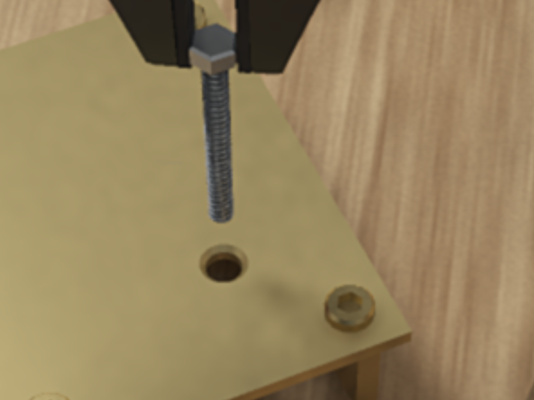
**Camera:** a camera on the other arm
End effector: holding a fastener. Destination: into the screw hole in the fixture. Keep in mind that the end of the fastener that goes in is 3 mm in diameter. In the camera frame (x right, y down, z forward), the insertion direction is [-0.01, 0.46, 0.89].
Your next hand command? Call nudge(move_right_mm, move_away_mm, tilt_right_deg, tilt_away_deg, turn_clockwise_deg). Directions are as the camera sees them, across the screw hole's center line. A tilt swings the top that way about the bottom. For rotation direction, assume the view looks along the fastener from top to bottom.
nudge(0.0, 0.2, 0, 0, 0)
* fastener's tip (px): (221, 214)
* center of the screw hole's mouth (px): (223, 263)
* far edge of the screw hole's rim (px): (223, 248)
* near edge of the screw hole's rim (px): (224, 278)
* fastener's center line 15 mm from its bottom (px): (217, 123)
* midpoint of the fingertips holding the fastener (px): (216, 58)
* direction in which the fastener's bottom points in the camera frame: [-0.01, 0.46, 0.89]
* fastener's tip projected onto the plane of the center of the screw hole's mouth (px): (223, 265)
